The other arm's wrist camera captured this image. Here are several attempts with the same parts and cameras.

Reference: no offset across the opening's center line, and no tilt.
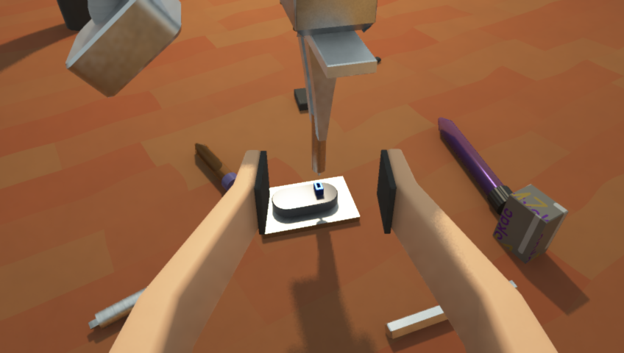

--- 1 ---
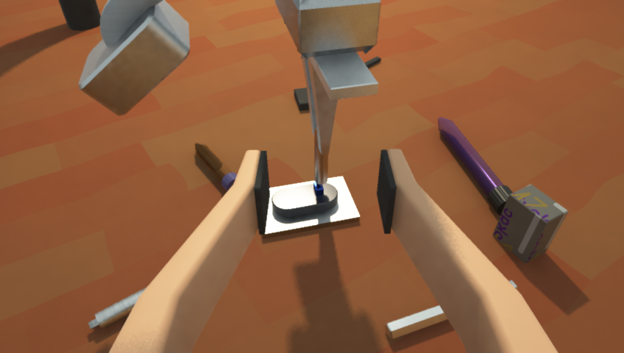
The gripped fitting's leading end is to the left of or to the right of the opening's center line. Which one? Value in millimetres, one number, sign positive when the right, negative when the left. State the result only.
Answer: 1.6
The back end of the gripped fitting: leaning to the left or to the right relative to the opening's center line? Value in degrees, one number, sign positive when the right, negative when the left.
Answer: 0.0
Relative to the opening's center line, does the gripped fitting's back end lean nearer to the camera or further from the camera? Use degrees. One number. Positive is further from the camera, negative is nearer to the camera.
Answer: 0.0
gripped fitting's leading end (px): [320, 184]
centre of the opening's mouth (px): [318, 185]
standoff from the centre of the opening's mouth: 0.2 mm

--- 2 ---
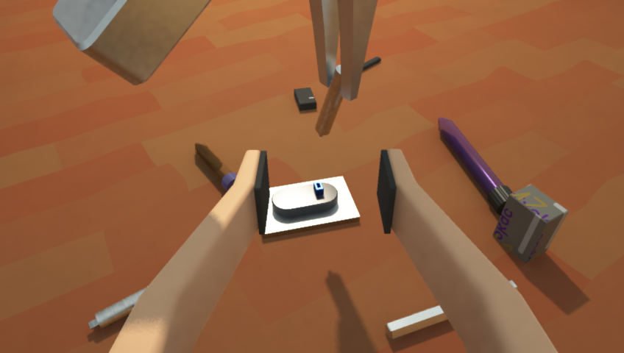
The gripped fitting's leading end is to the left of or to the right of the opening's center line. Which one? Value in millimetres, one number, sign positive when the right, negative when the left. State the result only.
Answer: 0.9
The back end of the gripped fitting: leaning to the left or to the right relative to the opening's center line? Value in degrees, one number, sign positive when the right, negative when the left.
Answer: 14.7
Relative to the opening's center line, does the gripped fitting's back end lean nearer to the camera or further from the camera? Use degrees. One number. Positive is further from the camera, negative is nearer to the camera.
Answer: -6.8
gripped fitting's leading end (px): [320, 135]
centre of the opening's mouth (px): [318, 185]
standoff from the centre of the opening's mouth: 44.5 mm

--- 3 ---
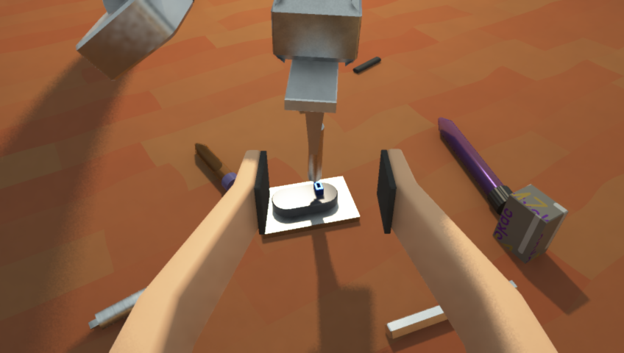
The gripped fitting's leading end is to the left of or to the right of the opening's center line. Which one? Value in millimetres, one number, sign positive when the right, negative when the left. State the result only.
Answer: -2.9
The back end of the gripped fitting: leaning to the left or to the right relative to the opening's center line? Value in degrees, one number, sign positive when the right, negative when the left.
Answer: 1.7
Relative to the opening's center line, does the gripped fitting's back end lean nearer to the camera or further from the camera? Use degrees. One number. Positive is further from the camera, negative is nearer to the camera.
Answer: -4.4
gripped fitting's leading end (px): [314, 181]
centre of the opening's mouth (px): [318, 185]
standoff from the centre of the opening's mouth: 4.3 mm

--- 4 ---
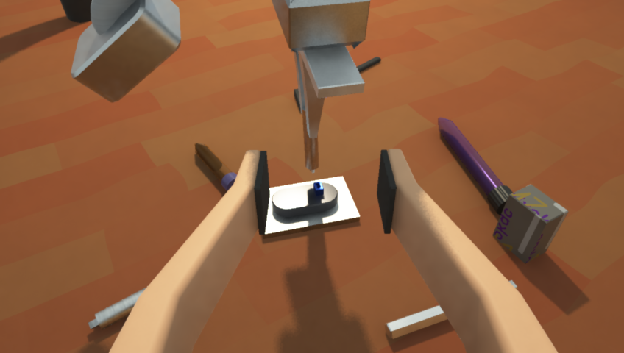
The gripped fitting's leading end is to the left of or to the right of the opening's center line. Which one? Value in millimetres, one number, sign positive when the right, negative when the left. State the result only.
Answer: -4.3
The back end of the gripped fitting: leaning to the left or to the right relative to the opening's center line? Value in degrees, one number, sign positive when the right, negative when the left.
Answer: -1.9
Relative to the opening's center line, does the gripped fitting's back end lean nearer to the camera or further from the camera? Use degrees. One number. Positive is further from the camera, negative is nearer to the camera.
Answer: 6.7
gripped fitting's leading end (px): [312, 171]
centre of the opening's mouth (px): [318, 185]
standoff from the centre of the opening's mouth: 4.4 mm

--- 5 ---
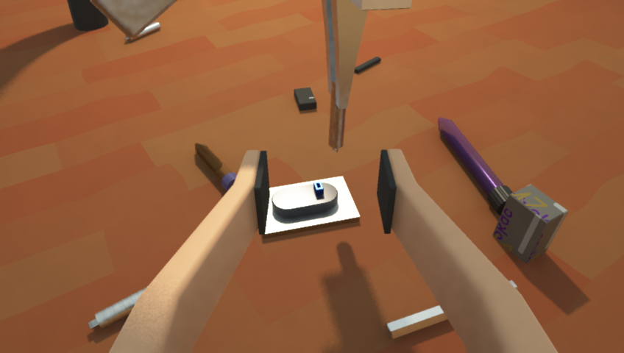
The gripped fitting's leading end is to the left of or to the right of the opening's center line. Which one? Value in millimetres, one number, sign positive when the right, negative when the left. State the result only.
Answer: 10.6
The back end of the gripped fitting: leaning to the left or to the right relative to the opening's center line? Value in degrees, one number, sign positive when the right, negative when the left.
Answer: 1.3
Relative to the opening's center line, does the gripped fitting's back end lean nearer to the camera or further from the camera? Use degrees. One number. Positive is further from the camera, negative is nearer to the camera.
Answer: 6.0
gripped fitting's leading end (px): [335, 150]
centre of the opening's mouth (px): [318, 185]
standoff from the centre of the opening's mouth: 27.8 mm
